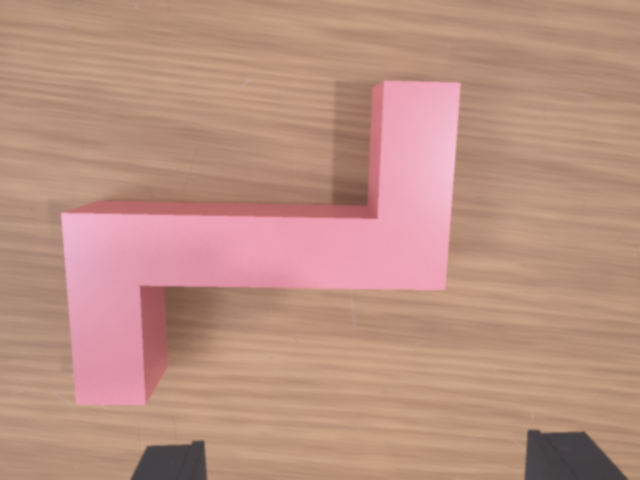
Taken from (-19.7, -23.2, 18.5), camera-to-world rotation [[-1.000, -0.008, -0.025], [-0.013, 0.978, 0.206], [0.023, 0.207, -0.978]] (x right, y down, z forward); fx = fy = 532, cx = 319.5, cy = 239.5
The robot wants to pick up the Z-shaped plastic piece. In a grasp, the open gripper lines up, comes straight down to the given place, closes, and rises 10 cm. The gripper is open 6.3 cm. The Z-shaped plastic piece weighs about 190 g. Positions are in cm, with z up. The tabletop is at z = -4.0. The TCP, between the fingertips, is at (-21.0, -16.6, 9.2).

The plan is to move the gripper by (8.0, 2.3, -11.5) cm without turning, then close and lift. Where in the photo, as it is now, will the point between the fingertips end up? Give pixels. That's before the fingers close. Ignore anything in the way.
(143, 345)

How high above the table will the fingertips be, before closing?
1.6 cm

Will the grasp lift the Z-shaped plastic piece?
Yes

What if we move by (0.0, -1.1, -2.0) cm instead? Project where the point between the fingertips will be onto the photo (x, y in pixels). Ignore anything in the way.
(358, 373)

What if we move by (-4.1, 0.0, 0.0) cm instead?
(572, 469)

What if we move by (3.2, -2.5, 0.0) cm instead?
(201, 353)

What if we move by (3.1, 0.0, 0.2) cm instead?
(210, 476)

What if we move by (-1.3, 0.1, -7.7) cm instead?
(379, 328)

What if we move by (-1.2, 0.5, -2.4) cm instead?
(404, 425)
